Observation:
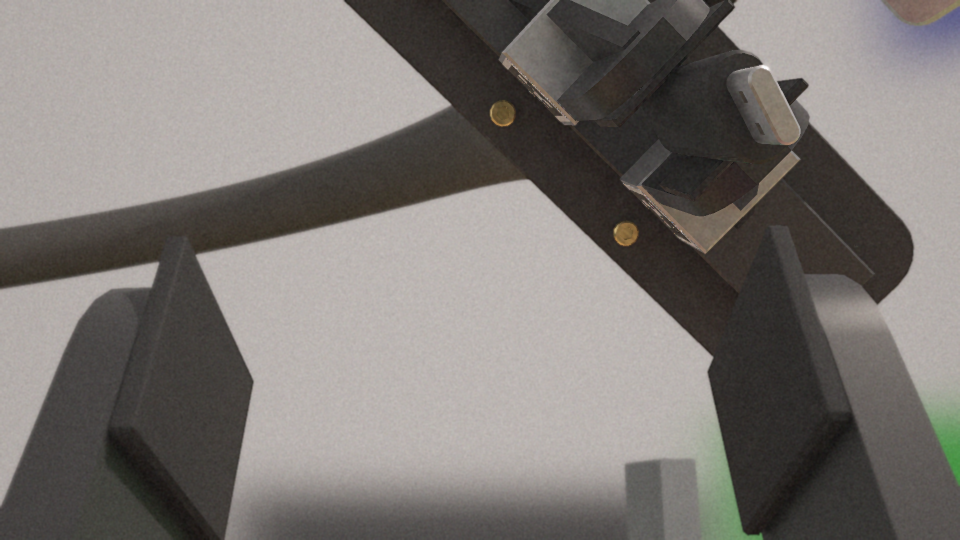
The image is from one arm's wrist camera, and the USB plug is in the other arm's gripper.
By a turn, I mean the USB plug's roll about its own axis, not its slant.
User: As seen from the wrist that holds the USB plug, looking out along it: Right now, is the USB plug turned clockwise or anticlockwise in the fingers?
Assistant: anticlockwise
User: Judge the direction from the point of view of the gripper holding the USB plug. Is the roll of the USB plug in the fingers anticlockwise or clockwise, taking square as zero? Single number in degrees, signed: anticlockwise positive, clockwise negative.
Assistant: 16
